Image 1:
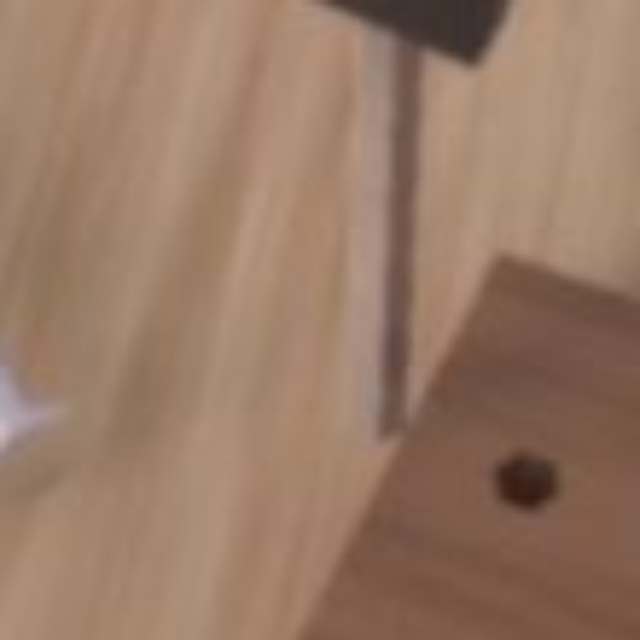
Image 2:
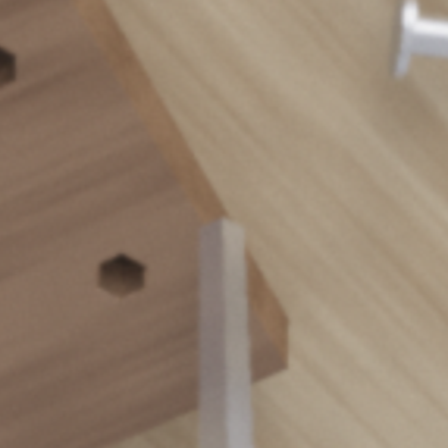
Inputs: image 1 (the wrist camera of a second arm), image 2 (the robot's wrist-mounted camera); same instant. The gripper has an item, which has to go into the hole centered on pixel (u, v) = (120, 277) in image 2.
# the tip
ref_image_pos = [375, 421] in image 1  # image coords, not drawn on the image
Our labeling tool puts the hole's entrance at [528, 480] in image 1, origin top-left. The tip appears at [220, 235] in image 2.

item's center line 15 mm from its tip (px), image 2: [223, 344]
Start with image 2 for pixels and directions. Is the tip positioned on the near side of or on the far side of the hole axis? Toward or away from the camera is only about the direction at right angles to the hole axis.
near side
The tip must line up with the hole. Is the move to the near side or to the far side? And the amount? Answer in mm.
7.4 mm to the far side
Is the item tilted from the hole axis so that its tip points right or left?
left
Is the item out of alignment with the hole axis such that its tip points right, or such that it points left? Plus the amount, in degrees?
5° left
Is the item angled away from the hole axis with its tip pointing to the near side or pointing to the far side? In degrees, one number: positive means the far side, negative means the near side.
-8
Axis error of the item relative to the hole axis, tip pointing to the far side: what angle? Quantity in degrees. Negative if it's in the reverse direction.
-8
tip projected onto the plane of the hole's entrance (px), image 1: [376, 437]
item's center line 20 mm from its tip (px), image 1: [382, 236]
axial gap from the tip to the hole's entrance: 2.3 mm
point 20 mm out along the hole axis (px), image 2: [94, 406]
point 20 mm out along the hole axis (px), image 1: [525, 330]
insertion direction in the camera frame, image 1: [0.03, 0.63, 0.78]
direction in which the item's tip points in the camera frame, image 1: [-0.04, 0.73, 0.68]
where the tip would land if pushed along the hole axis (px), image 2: [222, 222]
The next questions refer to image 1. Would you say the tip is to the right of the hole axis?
no
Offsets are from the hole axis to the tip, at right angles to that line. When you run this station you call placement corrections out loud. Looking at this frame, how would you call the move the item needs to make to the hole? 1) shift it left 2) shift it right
2
